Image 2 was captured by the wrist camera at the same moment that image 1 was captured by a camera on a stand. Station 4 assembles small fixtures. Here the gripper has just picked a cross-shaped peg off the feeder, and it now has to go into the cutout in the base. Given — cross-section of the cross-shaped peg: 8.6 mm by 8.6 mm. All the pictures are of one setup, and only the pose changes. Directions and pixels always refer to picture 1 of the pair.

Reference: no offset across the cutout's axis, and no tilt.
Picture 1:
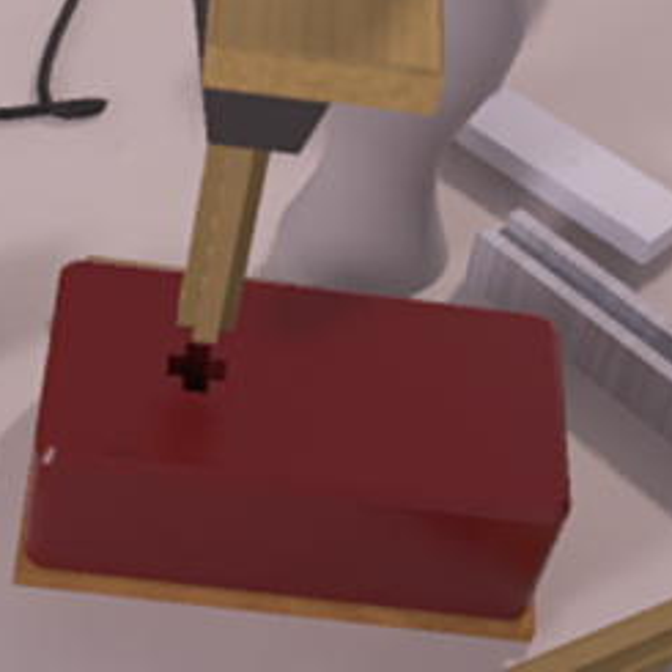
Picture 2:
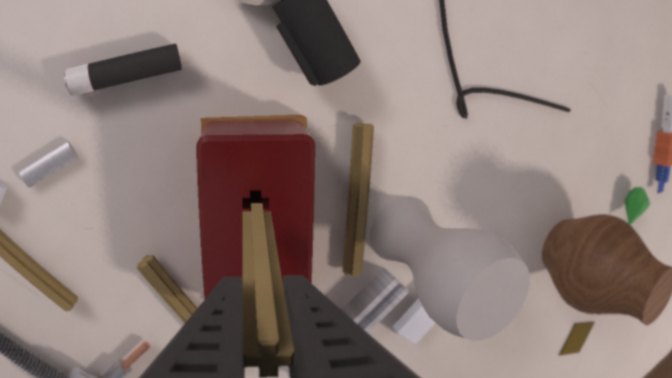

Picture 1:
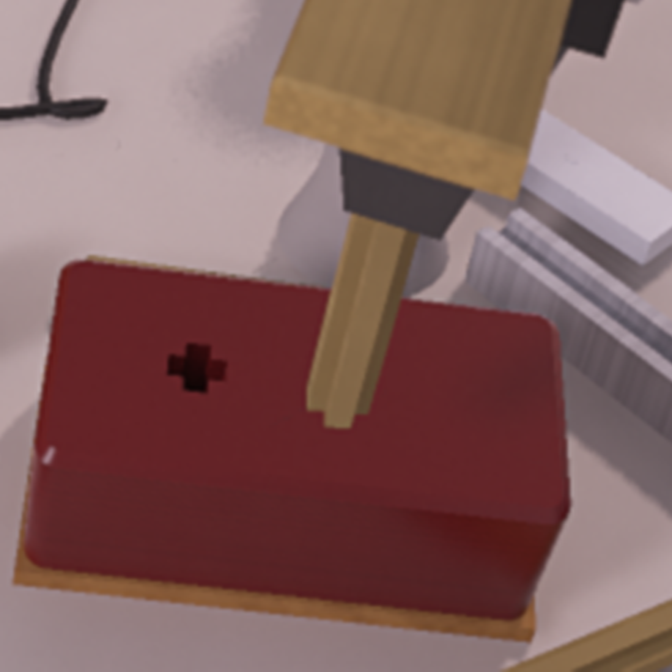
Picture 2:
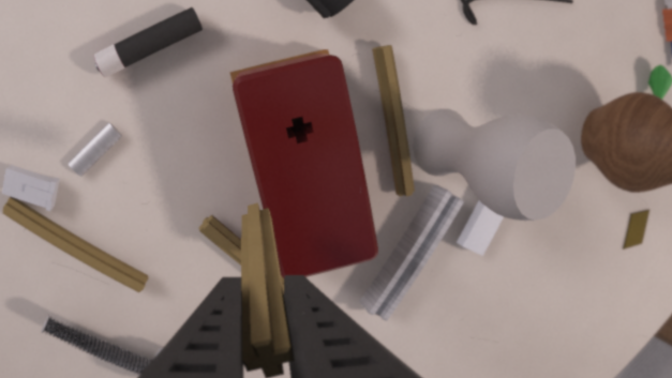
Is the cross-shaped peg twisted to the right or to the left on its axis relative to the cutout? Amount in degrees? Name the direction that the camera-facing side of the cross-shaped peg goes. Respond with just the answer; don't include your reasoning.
2.2° right
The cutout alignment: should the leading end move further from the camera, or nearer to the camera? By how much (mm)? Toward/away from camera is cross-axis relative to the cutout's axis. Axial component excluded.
18 mm further

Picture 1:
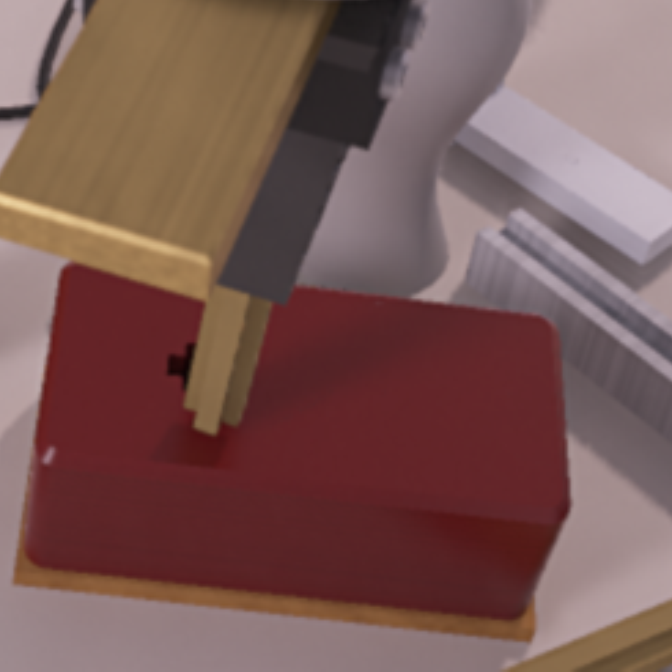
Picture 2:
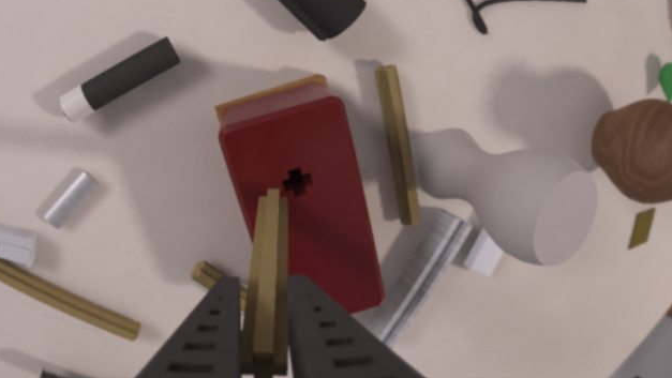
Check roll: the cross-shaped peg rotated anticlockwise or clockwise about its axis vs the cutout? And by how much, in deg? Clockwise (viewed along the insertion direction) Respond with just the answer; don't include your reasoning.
15.5° clockwise
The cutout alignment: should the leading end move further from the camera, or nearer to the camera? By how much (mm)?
8 mm further
